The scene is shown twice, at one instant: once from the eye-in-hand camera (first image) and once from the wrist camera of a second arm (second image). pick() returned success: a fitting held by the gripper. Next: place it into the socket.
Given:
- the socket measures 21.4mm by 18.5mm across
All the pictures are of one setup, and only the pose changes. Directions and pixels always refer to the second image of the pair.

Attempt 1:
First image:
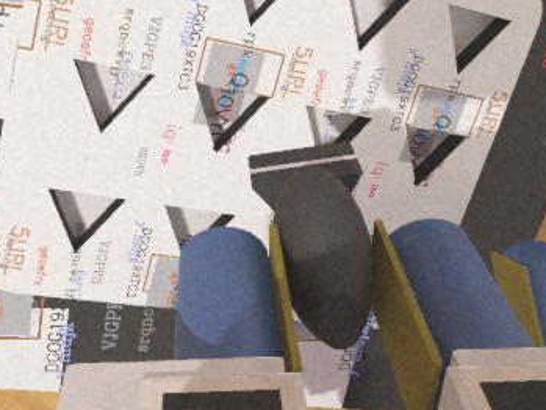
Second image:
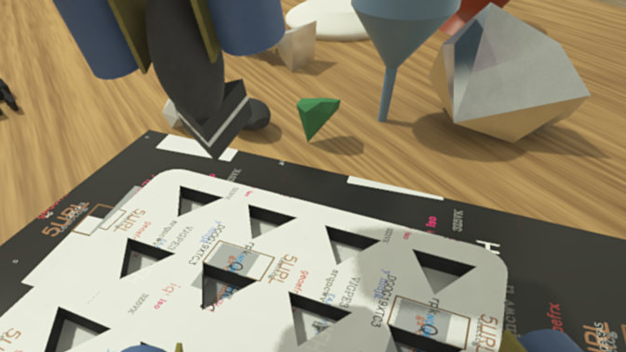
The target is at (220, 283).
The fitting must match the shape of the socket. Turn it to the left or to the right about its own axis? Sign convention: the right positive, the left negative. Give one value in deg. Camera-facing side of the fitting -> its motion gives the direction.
-25

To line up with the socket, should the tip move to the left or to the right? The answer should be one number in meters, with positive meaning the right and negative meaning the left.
-0.004

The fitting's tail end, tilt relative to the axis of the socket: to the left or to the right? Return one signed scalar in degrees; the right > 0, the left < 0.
-13
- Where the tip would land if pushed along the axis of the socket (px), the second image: (230, 274)
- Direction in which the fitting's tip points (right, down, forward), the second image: [0.24, 0.60, 0.76]

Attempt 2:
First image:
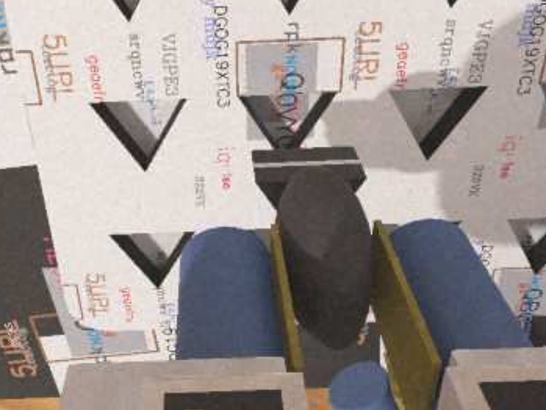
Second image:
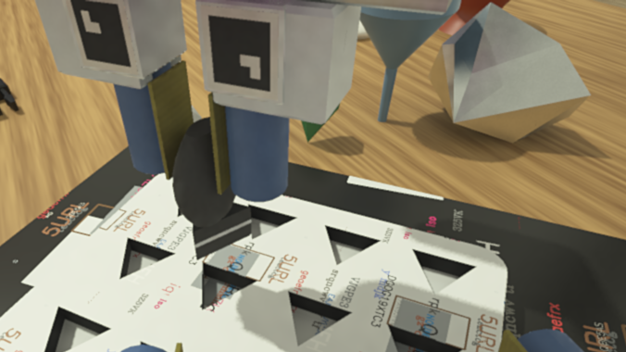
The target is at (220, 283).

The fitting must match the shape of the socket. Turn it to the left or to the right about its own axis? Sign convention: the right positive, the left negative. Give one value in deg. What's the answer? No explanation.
0

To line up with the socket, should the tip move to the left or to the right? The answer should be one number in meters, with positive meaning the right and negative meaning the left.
0.000

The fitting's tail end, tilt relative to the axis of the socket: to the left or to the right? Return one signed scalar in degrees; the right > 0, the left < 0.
0
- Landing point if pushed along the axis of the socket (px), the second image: (220, 283)
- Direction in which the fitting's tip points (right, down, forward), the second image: [0.03, 0.72, 0.69]

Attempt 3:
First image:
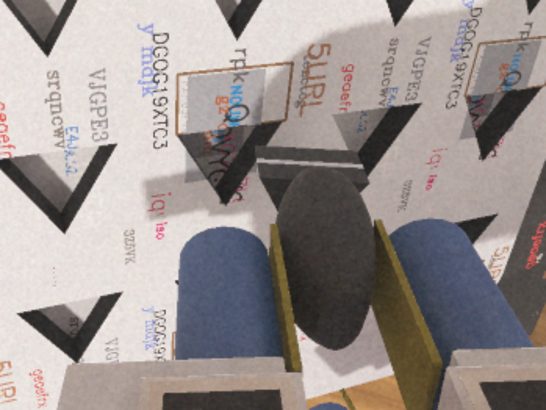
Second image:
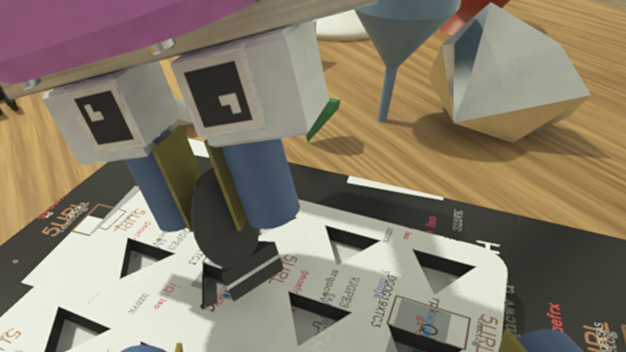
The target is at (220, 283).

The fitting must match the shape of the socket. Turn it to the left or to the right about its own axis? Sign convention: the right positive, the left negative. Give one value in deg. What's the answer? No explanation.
2

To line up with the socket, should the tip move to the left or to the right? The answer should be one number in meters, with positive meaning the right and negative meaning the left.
-0.010

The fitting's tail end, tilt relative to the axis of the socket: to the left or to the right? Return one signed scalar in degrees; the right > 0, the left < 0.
-15
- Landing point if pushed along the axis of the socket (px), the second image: (251, 295)
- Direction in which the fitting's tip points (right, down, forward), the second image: [0.30, 0.78, 0.55]
